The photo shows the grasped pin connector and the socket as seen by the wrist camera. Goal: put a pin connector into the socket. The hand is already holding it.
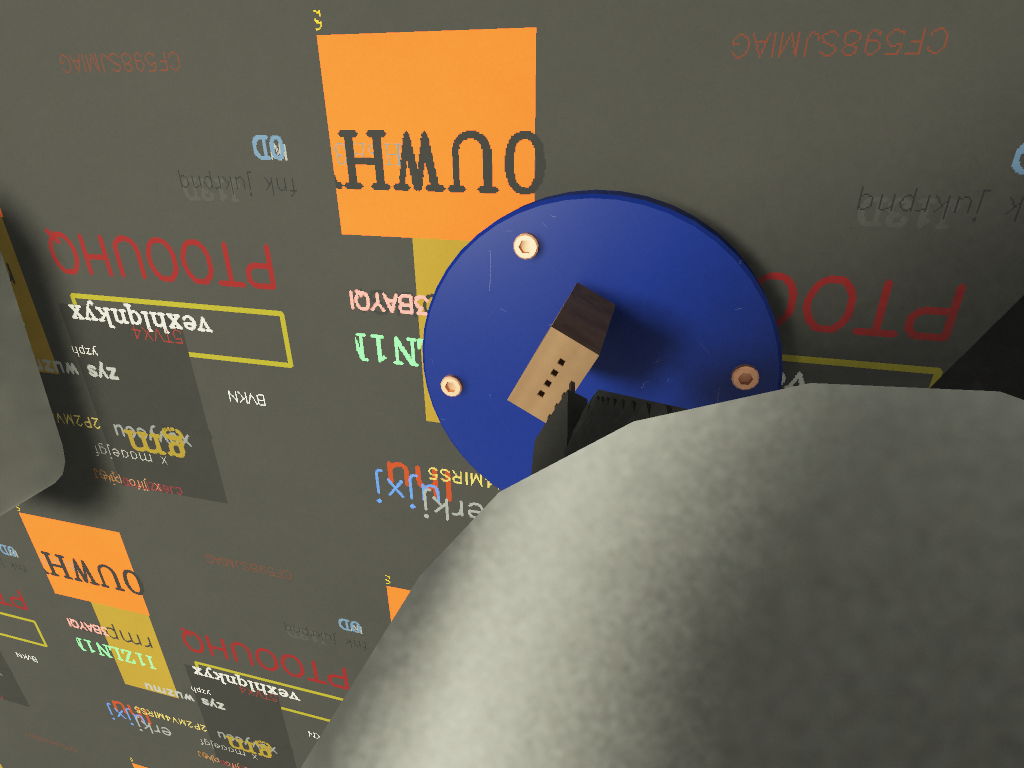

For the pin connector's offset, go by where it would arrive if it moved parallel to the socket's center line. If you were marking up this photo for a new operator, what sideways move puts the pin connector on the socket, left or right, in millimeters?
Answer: Left, 3.1 mm

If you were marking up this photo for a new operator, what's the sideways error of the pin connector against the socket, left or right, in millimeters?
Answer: Right, 3.1 mm

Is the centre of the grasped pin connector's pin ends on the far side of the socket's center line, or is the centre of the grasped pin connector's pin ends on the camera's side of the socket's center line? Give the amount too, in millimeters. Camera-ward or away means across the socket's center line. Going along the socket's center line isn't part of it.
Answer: far side, 0.4 mm

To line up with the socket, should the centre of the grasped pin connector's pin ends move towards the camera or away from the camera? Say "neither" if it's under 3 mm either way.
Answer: neither

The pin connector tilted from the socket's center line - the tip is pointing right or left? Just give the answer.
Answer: left

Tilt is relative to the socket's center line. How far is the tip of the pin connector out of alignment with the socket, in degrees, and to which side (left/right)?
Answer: 10 degrees, left

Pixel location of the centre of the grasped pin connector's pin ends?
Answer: [561, 400]

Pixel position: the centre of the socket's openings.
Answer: [551, 378]

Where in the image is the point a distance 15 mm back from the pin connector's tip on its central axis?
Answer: [559, 448]

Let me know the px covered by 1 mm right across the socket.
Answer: 5.5

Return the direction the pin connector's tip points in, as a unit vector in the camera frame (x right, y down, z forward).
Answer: [0.09, -0.46, 0.88]

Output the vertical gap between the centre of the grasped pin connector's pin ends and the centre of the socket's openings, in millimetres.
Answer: 5.4 mm

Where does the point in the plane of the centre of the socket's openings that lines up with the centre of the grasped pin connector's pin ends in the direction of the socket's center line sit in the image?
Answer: [566, 387]

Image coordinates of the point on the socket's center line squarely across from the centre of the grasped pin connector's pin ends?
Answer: [545, 391]
